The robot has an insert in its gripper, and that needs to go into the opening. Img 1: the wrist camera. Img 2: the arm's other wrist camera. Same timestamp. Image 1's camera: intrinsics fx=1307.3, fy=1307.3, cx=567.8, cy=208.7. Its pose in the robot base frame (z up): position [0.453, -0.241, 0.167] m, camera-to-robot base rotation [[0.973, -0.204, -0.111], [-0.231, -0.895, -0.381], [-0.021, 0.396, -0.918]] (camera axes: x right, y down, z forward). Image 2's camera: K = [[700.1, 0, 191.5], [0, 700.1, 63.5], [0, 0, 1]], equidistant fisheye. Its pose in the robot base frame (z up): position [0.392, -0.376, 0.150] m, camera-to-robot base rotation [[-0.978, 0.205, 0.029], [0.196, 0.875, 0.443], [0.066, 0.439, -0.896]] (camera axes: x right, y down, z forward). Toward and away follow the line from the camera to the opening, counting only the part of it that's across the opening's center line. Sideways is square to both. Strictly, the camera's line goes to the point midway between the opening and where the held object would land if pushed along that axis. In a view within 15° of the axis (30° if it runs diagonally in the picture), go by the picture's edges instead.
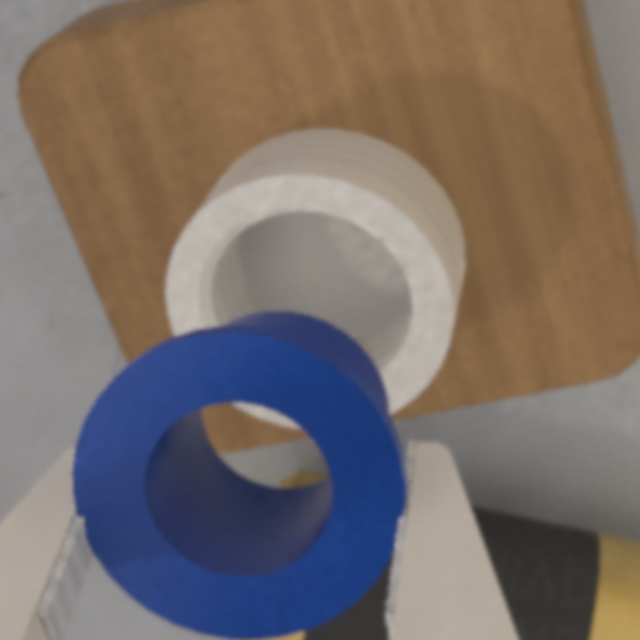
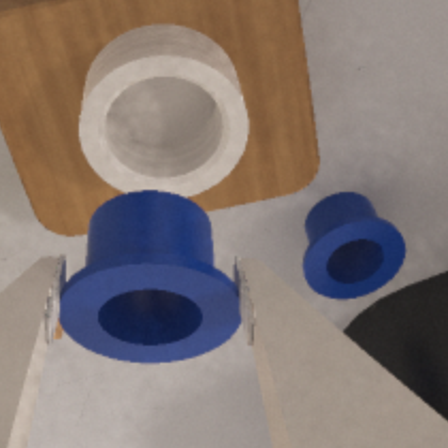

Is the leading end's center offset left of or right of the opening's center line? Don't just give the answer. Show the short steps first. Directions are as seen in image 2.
Leading end at (150, 232), opening at (164, 132)
Gap along the axis ≈ 27.5 mm
Pushed straight in, it lands at (147, 144)
Its miss has a component of 16.7 px left
Scale that way ≈ 4.99 px/mm
Offset = 16.7 / 4.99 = 3.3 mm
Final answer: Left
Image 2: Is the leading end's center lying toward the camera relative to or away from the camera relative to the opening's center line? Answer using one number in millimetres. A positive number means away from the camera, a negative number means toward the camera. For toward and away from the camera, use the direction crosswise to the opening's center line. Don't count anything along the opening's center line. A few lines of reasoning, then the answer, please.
Image 2: leading end at (150, 232), opening at (164, 132)
Image 1: leading end at (283, 412), opening at (309, 308)
Let g be the gap along the axis, d the offset away from image 2's camera, and s the offset to the right in image 2
s ≈ -3.4 mm
In image 2 it looks 16.7 mm out along the axis: 0.53 g + 0.85 d + 0.02 s = 16.7
In image 1 it looks 10.3 mm out along the axis: 0.5 g - 0.77 d + 0.4 s = 10.3
Solving: g = 27.4 mm, d = 2.6 mm
Final answer: 2.6
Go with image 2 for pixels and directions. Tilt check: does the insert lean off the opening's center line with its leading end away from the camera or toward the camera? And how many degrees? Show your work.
If it were straight, the insert would be seen about 40° from end-on
It's seen about 50° from end-on
Its tail end leans 50 - 40 = 10° away from the camera, so its leading end points toward the camera
Final answer: Toward, 10°
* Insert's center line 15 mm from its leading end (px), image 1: (246, 478)
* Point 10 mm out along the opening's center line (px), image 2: (165, 160)
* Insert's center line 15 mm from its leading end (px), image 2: (150, 305)
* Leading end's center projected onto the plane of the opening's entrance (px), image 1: (335, 286)
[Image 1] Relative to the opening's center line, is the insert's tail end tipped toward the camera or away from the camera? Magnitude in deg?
Toward, 10°
